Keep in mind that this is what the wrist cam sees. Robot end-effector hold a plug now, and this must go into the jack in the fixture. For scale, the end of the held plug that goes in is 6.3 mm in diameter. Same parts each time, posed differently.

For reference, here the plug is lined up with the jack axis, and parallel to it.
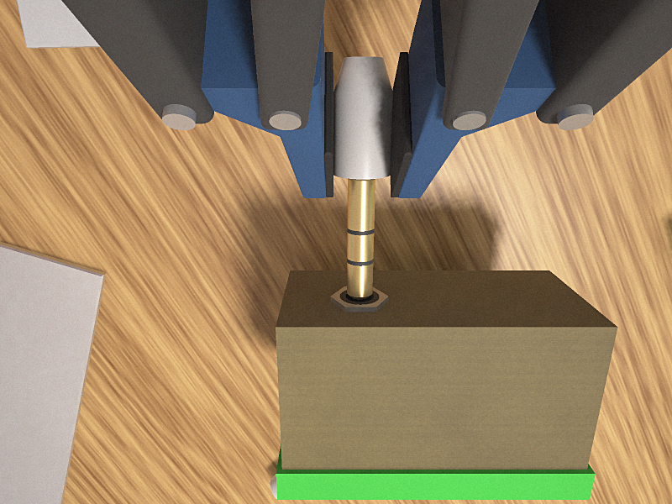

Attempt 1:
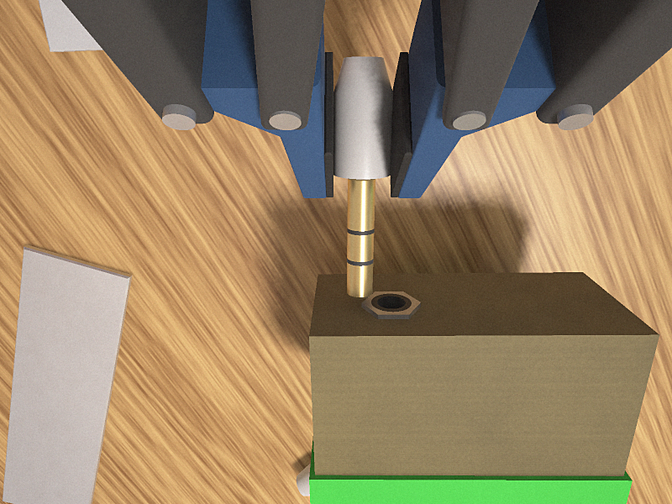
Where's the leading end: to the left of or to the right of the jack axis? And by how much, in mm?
Left, 7.8 mm
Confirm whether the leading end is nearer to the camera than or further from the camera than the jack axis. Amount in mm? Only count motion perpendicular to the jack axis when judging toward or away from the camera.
Further, 1.1 mm
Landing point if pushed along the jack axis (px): (359, 299)
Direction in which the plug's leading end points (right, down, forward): [0.00, 0.95, 0.32]

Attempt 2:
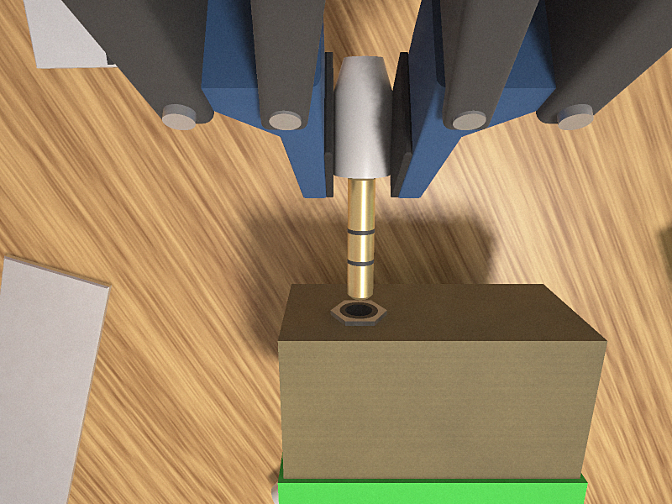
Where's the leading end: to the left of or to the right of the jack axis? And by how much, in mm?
Right, 0.3 mm
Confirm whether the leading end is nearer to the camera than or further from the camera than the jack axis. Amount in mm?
Nearer, 3.1 mm
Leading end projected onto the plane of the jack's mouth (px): (359, 315)
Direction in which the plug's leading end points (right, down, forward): [0.00, 0.95, 0.30]
